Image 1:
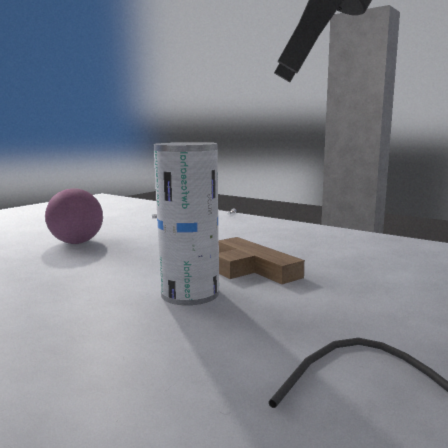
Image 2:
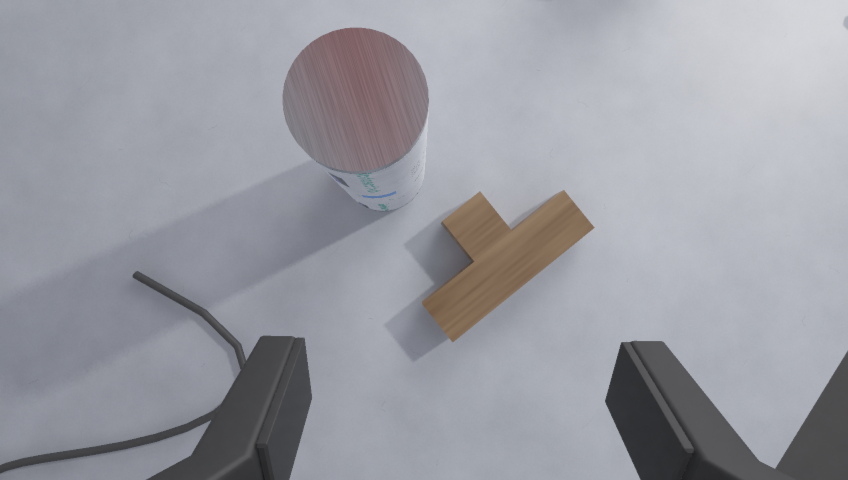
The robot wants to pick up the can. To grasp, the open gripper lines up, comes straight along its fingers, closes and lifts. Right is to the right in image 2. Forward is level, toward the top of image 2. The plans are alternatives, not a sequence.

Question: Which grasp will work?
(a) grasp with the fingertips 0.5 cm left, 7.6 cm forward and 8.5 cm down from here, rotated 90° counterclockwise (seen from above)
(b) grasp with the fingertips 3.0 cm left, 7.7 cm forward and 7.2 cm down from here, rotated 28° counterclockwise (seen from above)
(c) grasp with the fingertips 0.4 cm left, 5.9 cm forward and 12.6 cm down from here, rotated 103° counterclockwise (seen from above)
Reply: (b)

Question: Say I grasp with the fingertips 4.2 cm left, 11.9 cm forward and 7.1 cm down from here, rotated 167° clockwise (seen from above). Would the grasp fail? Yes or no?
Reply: Yes

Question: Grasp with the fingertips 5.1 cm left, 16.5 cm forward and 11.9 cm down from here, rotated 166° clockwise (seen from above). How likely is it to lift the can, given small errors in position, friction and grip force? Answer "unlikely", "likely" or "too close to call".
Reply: unlikely
